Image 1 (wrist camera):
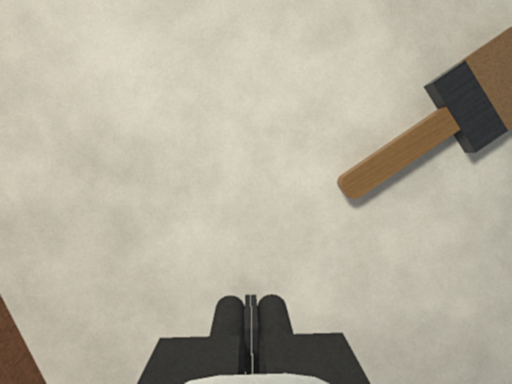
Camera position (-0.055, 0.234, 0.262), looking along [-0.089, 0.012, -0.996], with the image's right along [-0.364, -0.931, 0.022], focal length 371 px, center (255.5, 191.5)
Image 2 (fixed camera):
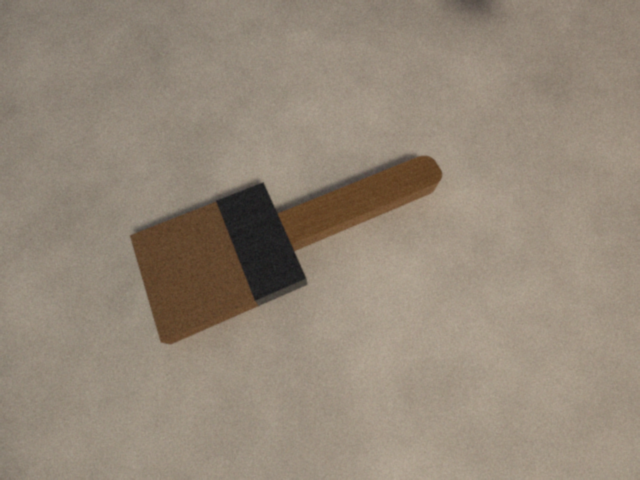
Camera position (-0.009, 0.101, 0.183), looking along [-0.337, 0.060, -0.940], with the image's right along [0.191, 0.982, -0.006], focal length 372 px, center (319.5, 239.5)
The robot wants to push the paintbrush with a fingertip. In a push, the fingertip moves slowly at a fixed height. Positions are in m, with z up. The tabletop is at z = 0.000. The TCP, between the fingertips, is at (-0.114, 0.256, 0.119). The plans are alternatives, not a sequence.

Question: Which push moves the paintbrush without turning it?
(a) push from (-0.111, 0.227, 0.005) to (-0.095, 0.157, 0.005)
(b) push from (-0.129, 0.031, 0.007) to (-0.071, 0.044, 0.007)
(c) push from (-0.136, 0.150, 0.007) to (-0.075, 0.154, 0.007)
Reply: (a)

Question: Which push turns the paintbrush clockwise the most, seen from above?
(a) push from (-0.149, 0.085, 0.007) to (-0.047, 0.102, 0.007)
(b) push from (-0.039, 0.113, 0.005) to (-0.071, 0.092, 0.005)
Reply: (a)

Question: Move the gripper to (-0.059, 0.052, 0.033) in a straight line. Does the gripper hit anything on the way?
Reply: No

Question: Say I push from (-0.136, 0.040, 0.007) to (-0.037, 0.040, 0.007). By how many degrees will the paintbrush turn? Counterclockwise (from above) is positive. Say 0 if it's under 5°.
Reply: 41

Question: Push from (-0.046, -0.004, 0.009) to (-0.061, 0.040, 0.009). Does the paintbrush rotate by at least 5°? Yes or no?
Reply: No

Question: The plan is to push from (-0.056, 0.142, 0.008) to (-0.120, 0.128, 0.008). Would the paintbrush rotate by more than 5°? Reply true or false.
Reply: true

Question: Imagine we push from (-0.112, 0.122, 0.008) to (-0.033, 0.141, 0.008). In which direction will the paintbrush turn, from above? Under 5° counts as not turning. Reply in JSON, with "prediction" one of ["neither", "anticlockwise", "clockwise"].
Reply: {"prediction": "clockwise"}

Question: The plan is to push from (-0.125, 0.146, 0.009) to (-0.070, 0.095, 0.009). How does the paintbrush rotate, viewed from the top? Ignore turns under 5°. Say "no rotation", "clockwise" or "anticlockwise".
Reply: clockwise

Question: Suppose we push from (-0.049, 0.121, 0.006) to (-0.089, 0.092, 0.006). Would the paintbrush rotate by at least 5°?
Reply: Yes.

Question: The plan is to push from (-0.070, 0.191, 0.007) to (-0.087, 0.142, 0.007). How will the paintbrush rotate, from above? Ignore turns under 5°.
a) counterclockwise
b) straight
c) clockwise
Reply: a

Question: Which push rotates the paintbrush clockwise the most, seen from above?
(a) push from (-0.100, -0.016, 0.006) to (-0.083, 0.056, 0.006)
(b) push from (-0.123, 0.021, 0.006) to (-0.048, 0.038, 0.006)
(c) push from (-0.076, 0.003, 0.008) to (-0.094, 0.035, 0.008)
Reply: (c)
